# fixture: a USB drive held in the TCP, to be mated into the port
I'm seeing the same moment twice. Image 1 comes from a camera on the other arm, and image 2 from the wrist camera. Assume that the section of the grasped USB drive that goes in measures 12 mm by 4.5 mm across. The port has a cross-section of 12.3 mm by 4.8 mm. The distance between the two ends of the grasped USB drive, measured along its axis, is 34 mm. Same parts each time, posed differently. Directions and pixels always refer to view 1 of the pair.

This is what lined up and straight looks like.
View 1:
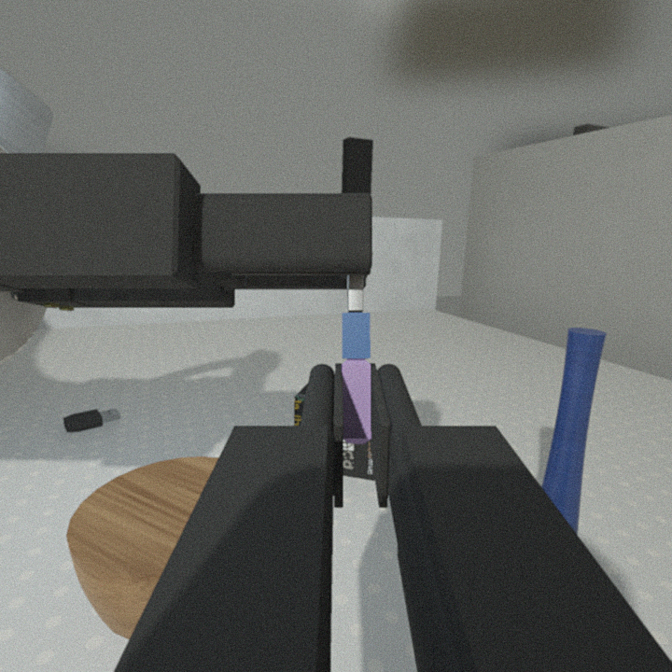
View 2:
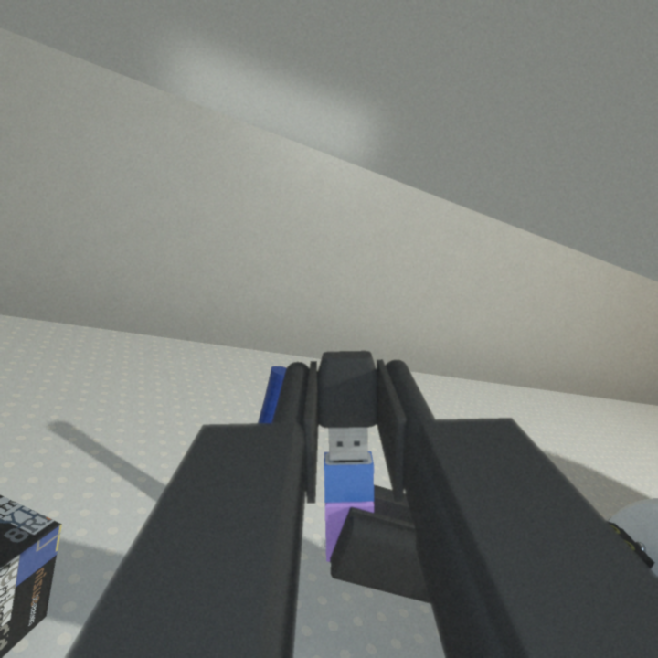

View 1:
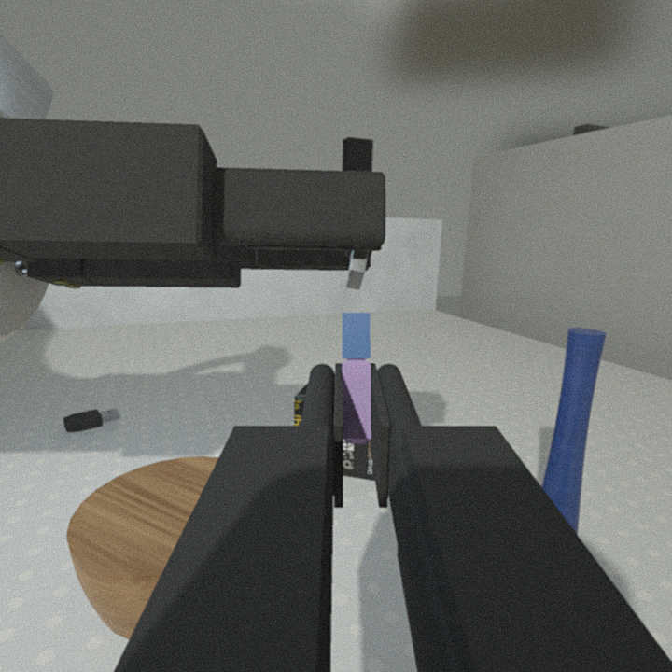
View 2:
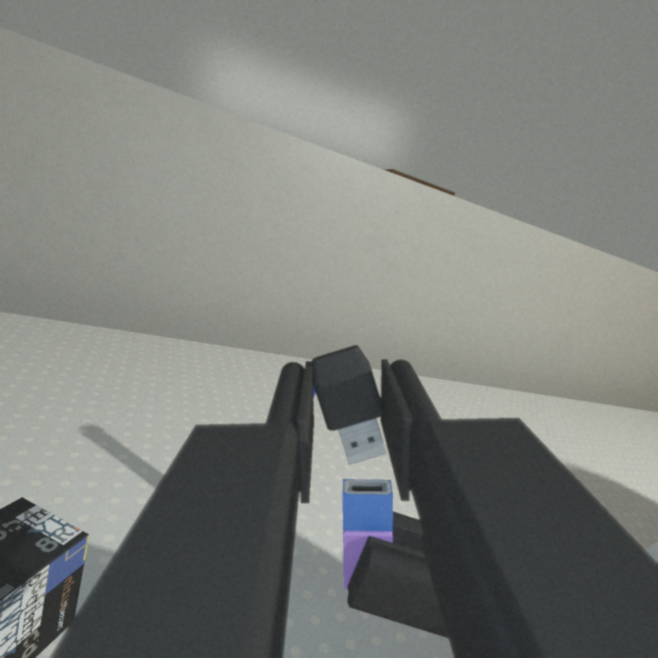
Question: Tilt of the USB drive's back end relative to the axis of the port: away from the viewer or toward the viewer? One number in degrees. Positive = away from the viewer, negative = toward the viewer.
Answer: 17
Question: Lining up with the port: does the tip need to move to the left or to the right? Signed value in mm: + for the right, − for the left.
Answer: 0
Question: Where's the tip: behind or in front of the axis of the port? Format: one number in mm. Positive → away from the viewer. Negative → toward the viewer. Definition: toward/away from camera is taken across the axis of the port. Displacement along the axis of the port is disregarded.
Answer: 0
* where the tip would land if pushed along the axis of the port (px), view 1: (355, 315)

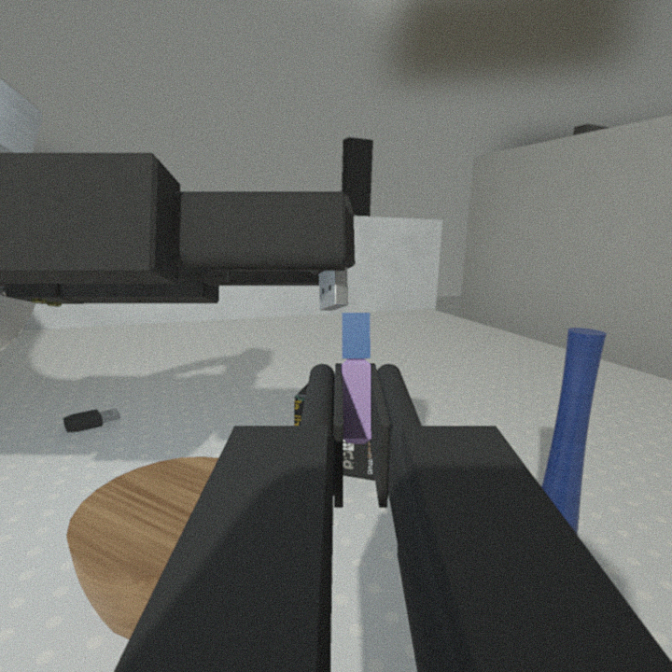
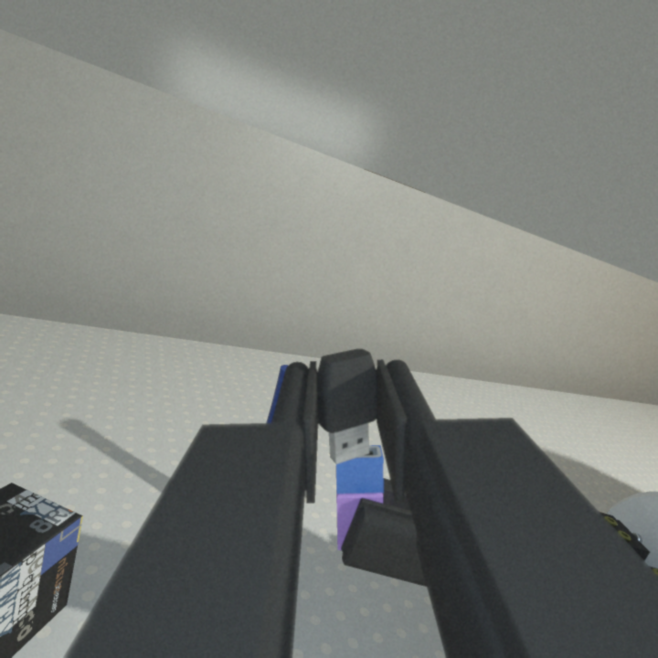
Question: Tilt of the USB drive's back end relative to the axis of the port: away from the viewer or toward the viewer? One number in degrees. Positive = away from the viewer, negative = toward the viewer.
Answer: 1
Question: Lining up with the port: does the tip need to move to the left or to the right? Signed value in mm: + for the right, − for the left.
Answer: 7
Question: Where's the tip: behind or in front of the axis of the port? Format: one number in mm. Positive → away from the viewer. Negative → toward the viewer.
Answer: 3
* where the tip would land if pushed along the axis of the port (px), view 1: (333, 316)
